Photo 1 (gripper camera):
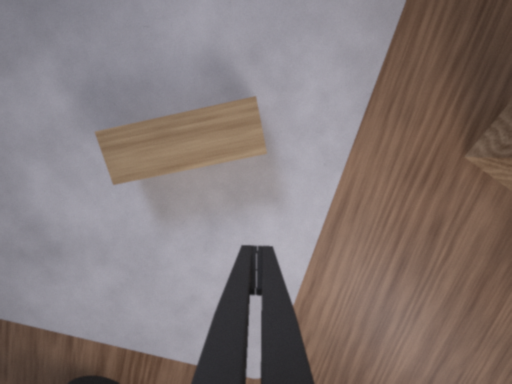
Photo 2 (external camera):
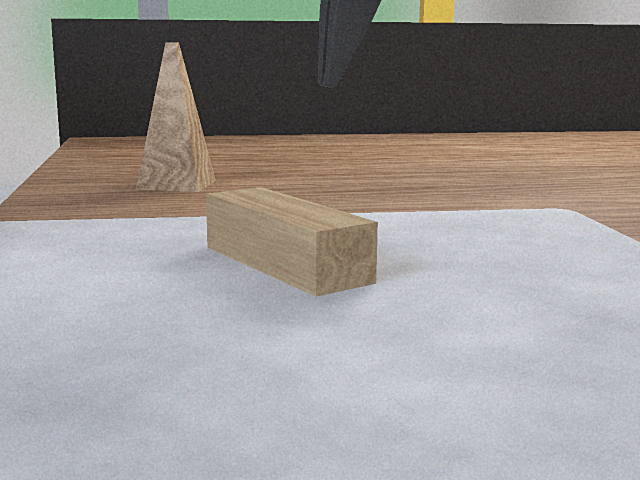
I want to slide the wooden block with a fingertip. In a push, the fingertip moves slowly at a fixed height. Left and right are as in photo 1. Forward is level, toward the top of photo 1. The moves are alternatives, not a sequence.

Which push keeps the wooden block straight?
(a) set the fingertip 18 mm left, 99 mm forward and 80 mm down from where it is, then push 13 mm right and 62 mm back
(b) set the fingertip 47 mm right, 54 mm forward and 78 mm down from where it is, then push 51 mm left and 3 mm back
(b)

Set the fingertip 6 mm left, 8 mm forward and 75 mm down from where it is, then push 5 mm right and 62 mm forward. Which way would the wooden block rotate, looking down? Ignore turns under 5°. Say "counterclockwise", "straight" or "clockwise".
counterclockwise

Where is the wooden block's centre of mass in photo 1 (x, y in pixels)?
[188, 142]

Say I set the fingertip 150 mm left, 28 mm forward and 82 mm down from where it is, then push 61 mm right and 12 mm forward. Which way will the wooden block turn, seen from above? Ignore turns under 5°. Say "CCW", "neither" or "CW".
neither

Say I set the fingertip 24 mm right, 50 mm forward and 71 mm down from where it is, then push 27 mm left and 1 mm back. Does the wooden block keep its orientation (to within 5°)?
Yes.

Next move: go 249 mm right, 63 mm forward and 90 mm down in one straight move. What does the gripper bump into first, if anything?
The pyramid

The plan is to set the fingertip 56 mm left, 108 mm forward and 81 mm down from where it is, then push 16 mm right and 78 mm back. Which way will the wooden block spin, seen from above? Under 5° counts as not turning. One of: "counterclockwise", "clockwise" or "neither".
clockwise

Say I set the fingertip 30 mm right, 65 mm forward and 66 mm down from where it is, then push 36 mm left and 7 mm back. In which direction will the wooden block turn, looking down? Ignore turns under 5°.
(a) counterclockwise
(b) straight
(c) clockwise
b

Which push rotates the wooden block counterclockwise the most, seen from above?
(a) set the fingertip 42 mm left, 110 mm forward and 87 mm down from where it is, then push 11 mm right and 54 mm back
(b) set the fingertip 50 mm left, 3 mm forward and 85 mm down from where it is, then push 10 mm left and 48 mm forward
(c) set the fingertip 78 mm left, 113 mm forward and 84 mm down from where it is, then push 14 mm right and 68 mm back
(c)

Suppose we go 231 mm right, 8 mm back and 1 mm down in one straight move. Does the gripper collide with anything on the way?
No

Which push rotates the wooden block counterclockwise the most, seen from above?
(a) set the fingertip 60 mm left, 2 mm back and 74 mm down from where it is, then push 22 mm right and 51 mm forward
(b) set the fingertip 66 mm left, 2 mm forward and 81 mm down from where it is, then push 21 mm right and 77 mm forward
(a)
